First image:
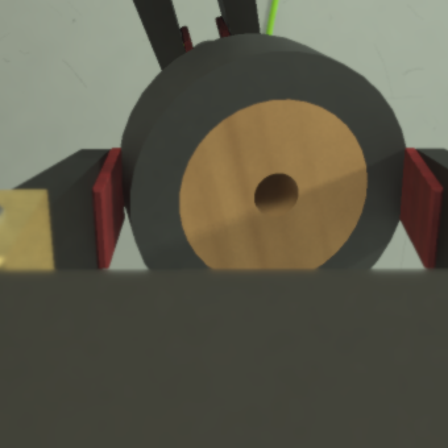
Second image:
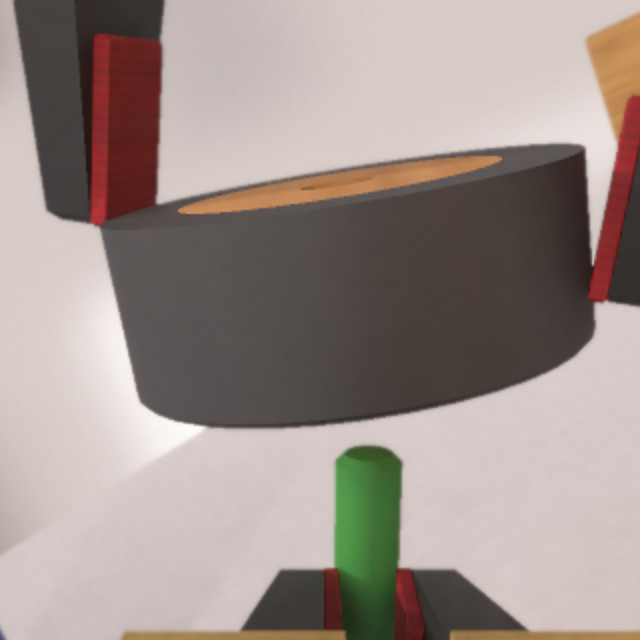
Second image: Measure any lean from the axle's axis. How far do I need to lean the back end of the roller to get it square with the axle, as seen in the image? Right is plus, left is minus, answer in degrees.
9°
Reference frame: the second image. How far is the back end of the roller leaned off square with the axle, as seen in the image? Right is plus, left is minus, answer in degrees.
-9°
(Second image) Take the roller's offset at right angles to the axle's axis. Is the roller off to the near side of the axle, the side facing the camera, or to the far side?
far
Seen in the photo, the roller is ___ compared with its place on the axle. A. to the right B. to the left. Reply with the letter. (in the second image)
B
